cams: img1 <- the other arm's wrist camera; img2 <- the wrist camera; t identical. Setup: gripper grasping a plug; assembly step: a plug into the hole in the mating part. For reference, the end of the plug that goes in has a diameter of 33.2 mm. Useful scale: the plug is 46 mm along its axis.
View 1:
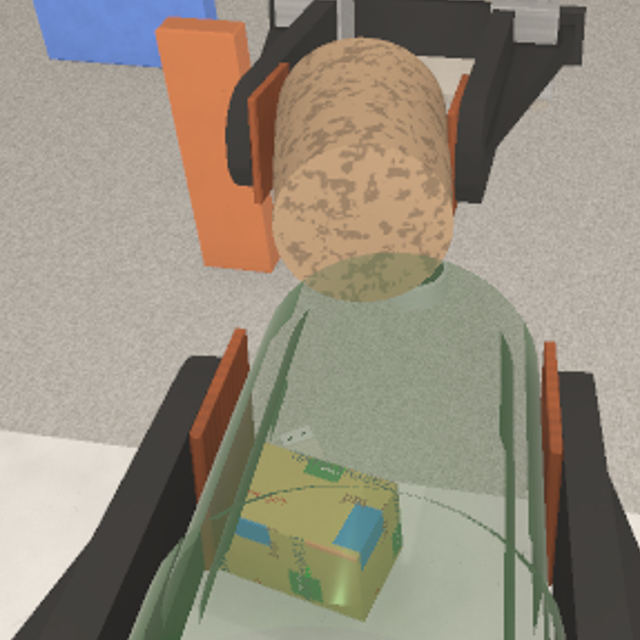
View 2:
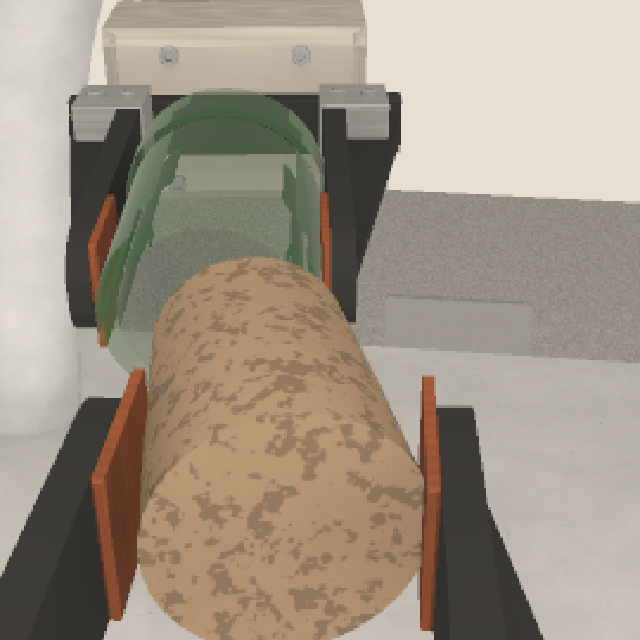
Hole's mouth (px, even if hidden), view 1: (399,374)
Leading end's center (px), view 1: (363,226)
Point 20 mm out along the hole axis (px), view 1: (411,302)
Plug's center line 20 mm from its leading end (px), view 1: (363,173)
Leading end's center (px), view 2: (250,344)
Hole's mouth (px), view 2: (210,312)
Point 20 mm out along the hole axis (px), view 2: (202,372)
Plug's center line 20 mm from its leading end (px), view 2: (264,416)
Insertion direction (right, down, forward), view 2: [-0.05, -0.45, 0.89]
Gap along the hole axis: 27.4 mm
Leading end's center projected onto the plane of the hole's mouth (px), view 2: (256,263)
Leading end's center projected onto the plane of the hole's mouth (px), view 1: (339,315)
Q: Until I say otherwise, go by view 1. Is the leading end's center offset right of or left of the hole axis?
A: Left
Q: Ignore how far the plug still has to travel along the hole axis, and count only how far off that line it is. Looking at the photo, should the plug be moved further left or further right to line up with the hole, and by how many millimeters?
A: Further right, 10.4 mm
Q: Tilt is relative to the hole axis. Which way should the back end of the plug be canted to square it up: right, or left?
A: It should be canted right.
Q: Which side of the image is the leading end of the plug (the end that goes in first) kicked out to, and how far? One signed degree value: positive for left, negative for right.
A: -8°
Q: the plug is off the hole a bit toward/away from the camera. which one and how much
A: toward, 8.0 mm
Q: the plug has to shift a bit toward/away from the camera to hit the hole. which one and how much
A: away, 8.0 mm
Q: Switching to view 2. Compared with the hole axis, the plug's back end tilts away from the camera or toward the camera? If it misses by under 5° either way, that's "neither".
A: neither
